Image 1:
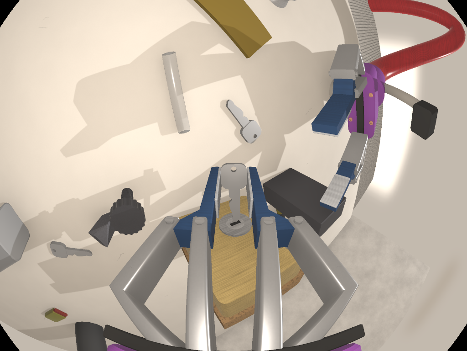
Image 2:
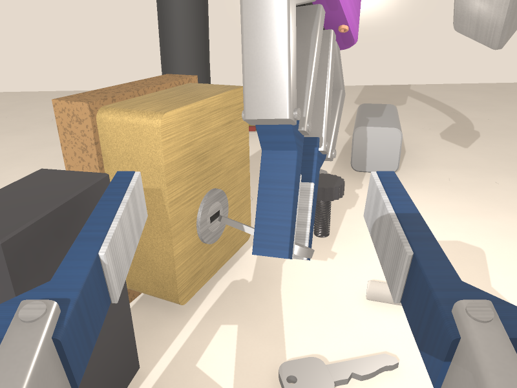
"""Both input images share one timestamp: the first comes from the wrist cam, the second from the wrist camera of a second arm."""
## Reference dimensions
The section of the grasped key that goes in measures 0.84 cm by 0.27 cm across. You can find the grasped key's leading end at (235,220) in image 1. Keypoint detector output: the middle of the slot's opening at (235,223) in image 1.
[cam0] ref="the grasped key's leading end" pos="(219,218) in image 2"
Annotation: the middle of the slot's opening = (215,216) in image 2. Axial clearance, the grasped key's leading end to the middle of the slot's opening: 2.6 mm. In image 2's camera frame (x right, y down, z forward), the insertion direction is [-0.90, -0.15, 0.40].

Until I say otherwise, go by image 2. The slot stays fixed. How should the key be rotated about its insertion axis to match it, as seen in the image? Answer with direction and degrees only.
counterclockwise 30.6 degrees

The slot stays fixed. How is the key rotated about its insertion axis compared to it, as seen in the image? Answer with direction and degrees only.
clockwise 30.6 degrees

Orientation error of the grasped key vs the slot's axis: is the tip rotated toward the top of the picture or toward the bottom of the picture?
Up

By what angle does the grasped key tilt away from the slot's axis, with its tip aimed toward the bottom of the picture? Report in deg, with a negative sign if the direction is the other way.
-9.1
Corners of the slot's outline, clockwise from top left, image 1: (229,223), (238,220), (241,222), (231,226)
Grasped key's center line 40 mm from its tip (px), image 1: (233,172)
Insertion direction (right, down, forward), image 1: [0.01, 0.89, 0.46]
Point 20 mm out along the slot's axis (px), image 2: (253,224)
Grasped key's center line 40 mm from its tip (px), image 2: (297,248)
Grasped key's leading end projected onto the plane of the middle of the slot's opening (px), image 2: (215,217)
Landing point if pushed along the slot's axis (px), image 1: (235,223)
